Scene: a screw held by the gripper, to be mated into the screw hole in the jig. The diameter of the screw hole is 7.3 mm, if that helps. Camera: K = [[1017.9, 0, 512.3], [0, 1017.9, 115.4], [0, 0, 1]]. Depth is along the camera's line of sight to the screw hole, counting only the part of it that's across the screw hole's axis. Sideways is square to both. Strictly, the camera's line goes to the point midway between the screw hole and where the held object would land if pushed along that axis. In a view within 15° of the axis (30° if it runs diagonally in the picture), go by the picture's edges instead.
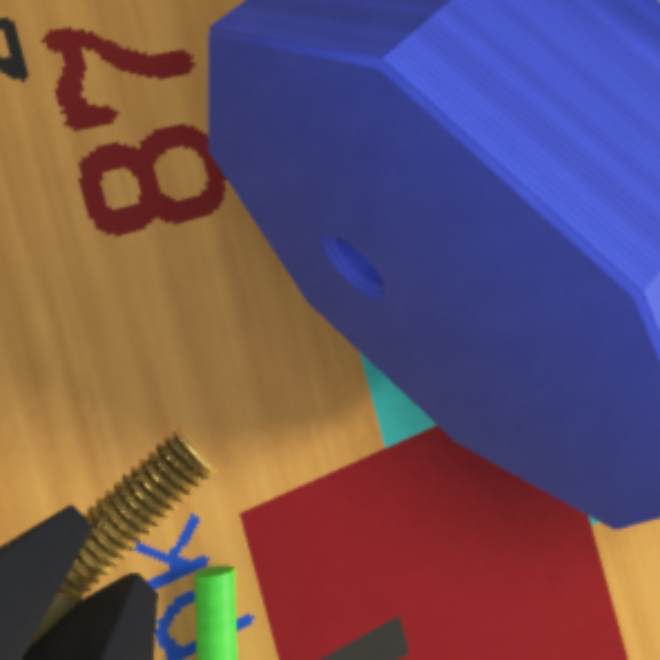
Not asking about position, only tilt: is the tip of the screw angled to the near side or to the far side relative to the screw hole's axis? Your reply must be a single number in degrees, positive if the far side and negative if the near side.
-11
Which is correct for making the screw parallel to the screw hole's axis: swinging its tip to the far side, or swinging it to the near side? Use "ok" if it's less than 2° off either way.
far side
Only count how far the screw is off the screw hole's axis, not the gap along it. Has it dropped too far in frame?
Yes
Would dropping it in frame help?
No
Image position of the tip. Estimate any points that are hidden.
(197, 447)
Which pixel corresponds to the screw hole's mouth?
(353, 266)
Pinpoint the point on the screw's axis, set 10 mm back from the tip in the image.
(110, 528)
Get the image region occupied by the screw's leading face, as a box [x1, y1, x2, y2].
[177, 425, 218, 470]
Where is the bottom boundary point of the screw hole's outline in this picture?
(377, 291)
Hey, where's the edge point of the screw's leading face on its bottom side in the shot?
(218, 470)
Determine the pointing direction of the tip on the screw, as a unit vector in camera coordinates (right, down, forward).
[0.70, -0.63, 0.33]
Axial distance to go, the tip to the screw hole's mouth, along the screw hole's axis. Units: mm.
23.4 mm
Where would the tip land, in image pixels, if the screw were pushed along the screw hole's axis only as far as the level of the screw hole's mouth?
(366, 279)
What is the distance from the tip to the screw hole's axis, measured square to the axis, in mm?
1.9 mm
